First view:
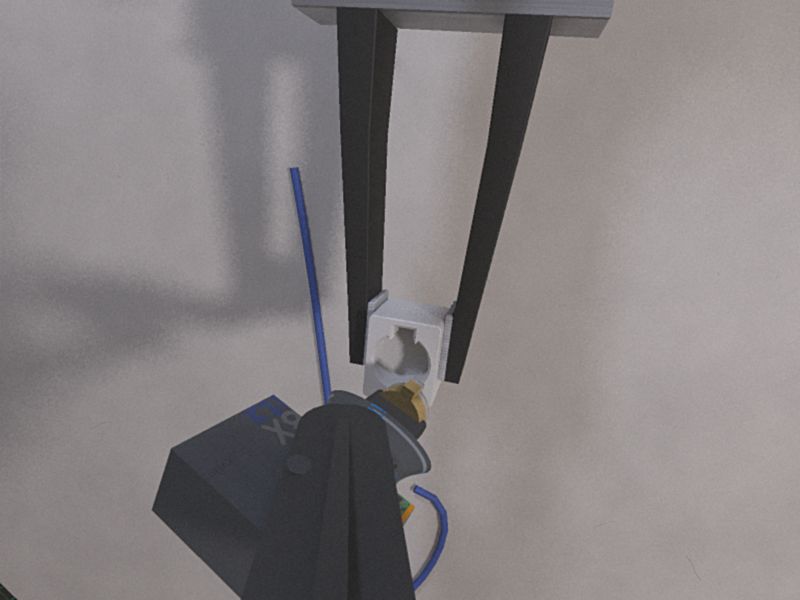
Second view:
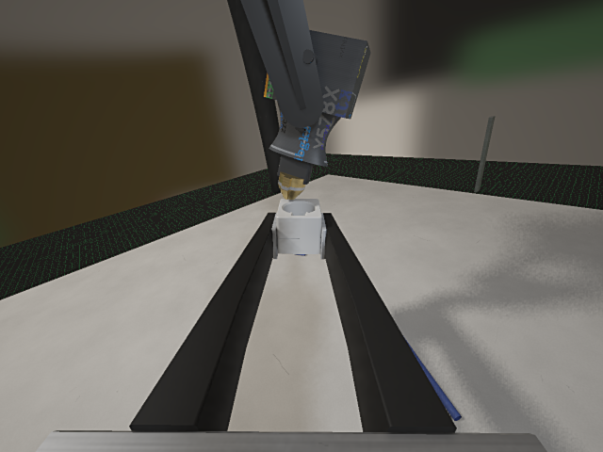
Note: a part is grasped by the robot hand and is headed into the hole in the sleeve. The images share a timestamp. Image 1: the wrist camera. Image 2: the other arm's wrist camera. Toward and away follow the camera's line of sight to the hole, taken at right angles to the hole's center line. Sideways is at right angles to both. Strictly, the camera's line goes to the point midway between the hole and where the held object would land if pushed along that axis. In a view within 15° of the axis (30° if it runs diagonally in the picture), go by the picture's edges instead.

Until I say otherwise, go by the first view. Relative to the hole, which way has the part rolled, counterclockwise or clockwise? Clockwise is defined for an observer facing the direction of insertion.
Clockwise
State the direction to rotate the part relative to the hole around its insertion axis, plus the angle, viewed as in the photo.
counterclockwise, 19.8°
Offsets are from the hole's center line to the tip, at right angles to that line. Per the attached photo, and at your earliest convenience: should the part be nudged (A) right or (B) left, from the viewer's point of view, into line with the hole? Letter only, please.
B
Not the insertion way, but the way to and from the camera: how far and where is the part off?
8 mm too far from the camera
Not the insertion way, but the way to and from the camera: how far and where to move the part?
8 mm closer to the camera
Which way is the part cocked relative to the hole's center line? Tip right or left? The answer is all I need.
Right
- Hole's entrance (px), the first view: (400, 362)
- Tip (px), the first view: (414, 399)
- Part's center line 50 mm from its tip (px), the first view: (333, 468)
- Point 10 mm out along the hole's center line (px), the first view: (393, 374)
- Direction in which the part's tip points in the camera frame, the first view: [0.44, -0.18, 0.88]
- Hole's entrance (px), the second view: (299, 206)
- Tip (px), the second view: (288, 197)
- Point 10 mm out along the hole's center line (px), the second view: (299, 191)
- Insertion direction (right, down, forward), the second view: [0.00, 0.90, 0.44]
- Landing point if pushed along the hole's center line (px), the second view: (289, 200)
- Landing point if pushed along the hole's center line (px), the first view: (416, 396)
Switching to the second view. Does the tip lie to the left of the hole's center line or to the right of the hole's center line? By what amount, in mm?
Left, 6 mm
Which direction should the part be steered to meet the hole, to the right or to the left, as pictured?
It should be steered to the right.
